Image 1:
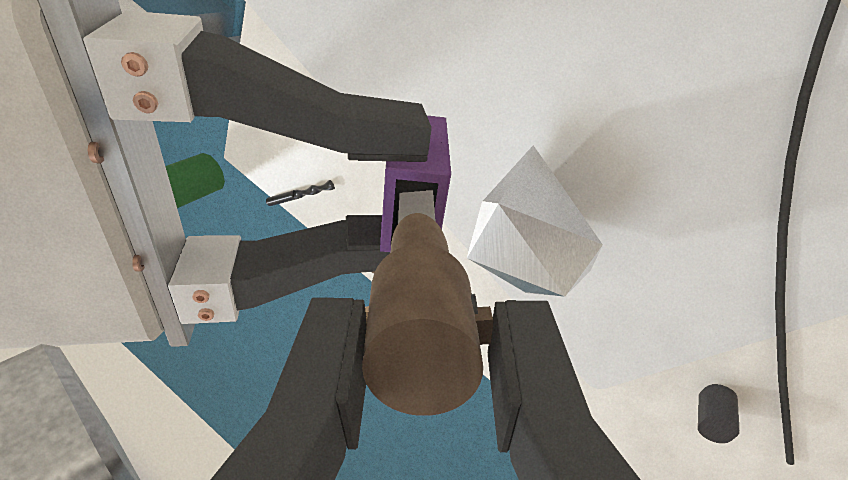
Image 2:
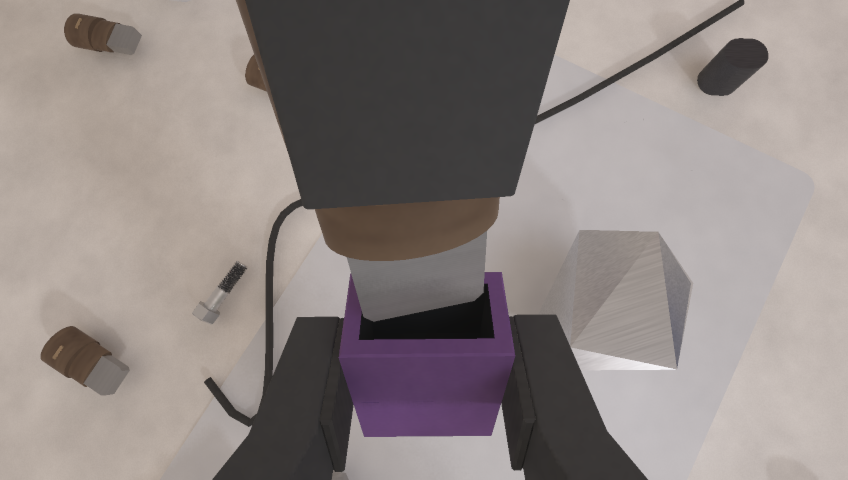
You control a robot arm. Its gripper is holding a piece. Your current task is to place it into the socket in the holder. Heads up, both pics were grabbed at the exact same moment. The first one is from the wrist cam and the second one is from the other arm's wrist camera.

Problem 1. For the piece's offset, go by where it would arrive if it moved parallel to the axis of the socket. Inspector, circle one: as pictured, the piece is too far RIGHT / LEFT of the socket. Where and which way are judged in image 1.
Right

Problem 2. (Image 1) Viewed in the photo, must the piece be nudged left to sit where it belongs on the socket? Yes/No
Yes

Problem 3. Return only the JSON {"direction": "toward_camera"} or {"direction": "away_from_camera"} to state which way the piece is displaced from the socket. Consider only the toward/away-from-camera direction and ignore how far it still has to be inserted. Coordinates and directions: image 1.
{"direction": "toward_camera"}

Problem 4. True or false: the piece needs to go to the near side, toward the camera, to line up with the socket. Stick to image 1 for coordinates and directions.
False

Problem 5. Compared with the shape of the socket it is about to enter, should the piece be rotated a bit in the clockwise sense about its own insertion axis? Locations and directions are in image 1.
Yes

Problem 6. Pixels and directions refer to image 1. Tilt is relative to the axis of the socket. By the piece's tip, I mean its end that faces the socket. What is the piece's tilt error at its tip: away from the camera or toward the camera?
The tip is off by 3° away from the camera.

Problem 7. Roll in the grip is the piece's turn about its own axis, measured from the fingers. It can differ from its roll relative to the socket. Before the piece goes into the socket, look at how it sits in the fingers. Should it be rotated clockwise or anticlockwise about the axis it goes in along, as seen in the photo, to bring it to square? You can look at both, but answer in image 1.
It should be rotated clockwise.

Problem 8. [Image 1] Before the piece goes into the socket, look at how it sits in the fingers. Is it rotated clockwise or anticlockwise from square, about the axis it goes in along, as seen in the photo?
It's rotated anticlockwise from square.
